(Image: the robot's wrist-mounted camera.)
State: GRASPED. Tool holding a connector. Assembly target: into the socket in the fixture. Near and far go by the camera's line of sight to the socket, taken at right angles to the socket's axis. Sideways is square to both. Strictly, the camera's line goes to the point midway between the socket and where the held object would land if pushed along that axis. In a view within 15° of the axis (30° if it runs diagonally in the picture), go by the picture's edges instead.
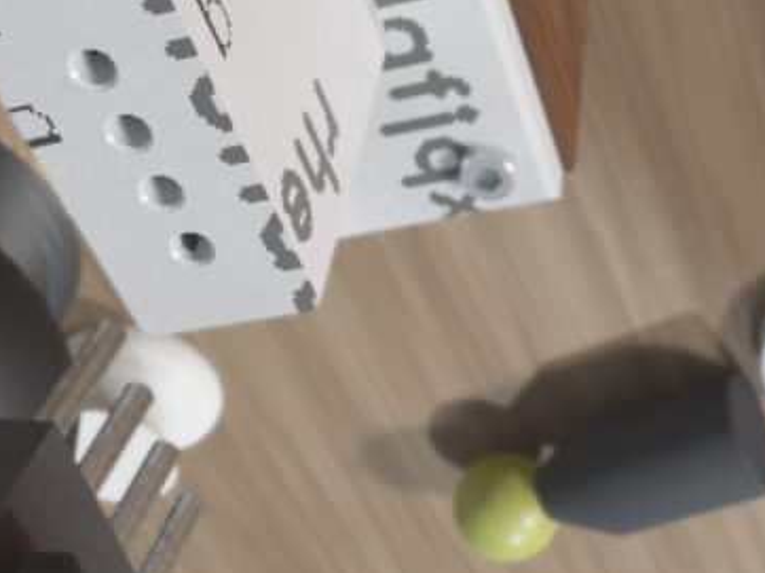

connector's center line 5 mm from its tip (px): (119, 479)
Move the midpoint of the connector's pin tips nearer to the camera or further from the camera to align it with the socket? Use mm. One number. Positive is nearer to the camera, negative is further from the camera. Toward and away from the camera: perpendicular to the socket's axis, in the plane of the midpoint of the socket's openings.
7.3
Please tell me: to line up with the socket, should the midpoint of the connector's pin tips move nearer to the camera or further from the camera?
nearer
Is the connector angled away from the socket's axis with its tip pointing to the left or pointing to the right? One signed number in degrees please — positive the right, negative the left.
9
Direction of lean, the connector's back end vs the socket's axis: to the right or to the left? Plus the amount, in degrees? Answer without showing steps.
left, 9°
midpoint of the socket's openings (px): (145, 164)
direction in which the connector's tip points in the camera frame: [0.27, -0.66, 0.71]
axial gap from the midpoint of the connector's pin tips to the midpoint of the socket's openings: 14.6 mm
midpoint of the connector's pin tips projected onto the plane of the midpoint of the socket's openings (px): (207, 272)
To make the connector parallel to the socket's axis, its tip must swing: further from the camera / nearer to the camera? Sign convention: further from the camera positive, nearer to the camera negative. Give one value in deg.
4
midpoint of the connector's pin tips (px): (153, 422)
